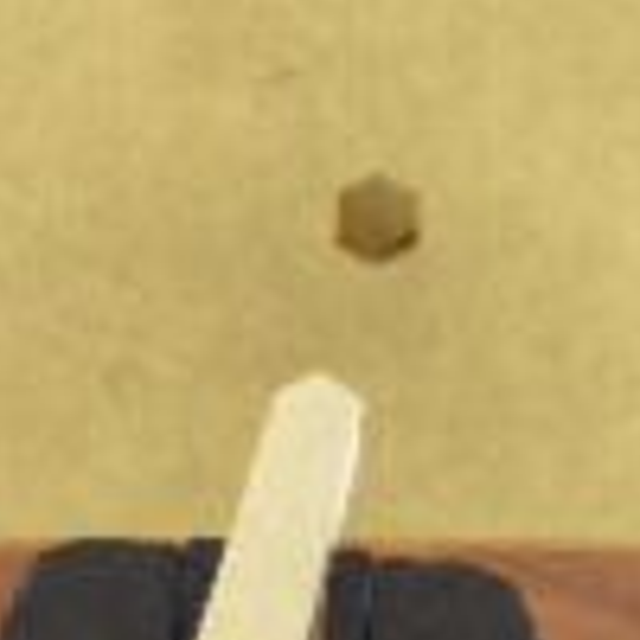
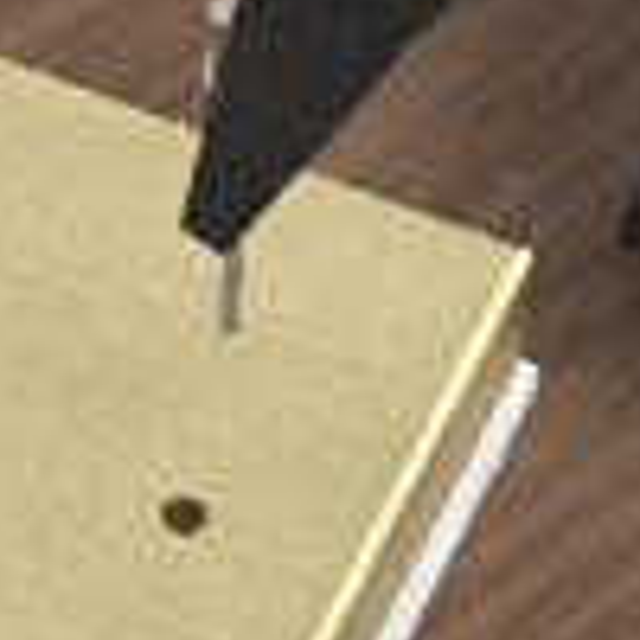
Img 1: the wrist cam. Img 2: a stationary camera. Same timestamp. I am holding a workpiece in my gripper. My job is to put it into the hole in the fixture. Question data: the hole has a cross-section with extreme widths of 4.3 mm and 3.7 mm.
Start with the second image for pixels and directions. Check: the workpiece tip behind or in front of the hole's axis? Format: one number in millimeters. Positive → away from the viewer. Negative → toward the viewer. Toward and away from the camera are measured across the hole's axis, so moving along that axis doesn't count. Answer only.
-2.4

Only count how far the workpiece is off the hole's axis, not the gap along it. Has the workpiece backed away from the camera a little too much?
No
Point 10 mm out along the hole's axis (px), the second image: [189, 440]
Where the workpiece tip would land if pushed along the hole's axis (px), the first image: [337, 270]
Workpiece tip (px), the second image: [217, 323]
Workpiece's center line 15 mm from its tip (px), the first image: [290, 518]
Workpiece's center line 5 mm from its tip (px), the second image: [219, 285]

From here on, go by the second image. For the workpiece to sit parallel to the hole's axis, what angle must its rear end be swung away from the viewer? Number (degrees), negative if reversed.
1.7

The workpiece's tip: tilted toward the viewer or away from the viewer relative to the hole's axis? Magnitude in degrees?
Away, 1.7 degrees
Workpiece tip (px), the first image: [317, 418]
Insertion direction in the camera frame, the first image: [0.02, -0.10, 0.99]
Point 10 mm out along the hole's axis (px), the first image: [372, 264]

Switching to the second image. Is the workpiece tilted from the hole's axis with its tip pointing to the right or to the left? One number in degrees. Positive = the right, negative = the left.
0.6

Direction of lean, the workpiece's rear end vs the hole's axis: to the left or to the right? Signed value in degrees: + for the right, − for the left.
-0.6
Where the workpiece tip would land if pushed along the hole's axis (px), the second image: [202, 541]
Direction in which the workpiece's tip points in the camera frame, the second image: [0.00, 0.62, 0.79]
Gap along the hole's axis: 28.4 mm
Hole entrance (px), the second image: [184, 515]

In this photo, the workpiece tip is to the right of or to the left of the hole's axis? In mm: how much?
Right, 1.5 mm

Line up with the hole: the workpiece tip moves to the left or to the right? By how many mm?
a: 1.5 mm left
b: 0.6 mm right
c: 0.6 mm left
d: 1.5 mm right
a
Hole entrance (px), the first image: [376, 220]
